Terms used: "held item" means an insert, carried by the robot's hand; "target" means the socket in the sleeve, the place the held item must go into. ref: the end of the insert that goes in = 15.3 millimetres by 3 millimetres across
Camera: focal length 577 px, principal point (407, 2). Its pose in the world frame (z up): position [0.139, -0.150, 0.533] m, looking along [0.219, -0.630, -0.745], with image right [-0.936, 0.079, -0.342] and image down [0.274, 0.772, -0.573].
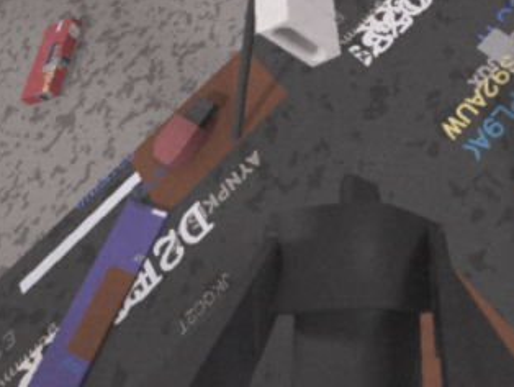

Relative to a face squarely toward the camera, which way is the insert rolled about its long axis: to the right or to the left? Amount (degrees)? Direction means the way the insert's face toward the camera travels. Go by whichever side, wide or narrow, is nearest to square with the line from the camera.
left, 28°

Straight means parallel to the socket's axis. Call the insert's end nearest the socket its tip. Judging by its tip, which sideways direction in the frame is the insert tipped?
Right

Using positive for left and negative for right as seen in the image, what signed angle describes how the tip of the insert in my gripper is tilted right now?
-9°

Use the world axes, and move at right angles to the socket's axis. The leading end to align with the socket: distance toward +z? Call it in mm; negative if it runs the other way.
17.3

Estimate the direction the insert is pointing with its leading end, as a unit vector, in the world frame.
[-0.10, -0.99, 0.13]

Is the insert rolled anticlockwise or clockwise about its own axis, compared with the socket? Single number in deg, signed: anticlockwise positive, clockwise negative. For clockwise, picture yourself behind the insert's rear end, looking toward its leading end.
-3

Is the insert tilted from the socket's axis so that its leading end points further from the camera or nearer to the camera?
nearer

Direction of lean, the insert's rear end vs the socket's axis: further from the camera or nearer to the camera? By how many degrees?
further, 6°

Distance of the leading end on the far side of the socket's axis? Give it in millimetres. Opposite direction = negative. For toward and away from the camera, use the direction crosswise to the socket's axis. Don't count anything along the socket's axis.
15.0

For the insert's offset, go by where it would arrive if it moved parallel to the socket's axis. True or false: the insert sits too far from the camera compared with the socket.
True

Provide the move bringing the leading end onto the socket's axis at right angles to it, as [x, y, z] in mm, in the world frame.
[2.7, 2.0, 17.3]

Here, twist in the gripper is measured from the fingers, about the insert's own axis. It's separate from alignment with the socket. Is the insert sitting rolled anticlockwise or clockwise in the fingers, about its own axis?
anticlockwise
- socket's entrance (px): (300, 44)
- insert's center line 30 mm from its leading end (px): (358, 341)
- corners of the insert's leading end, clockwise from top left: (341, 174), (352, 173), (379, 185), (369, 186)
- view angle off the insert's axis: 77°
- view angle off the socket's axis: 58°
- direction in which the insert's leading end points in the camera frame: [-0.03, -0.87, 0.50]
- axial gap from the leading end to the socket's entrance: 26.7 mm
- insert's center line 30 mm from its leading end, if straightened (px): (383, 338)
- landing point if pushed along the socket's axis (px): (345, 72)
